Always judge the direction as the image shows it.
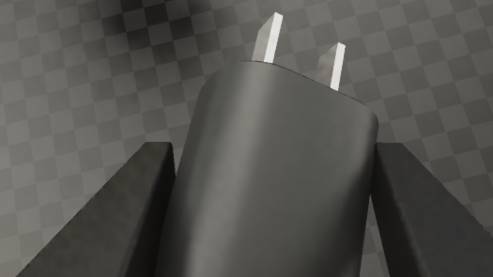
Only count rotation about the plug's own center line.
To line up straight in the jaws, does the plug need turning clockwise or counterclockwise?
counterclockwise

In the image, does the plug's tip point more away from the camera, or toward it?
away

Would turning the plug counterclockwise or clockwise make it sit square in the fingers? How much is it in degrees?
counterclockwise, 28 degrees
